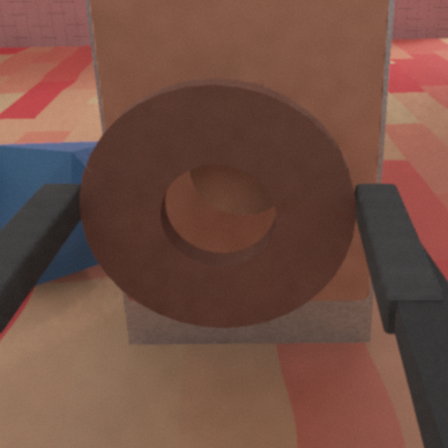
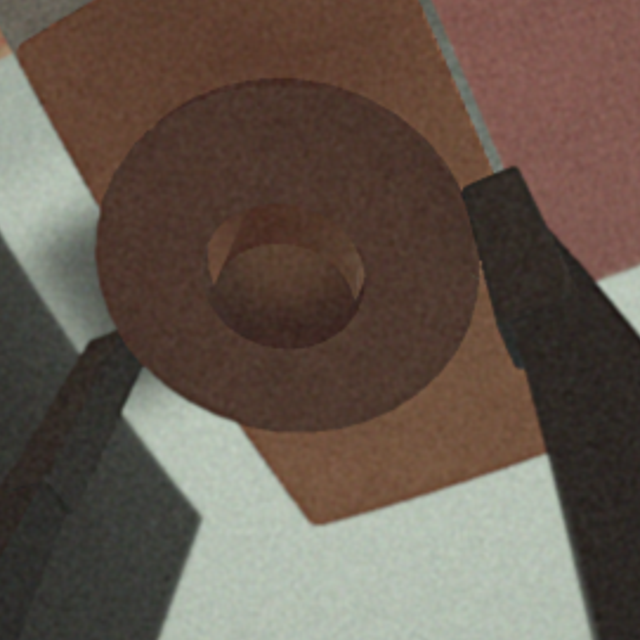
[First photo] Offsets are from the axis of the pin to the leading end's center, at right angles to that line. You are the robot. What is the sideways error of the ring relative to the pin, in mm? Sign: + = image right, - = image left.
-3.4 mm
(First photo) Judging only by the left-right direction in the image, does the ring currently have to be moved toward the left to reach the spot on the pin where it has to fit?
No
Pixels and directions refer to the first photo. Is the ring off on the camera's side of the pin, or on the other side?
the other side
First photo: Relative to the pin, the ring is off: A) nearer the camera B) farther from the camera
B
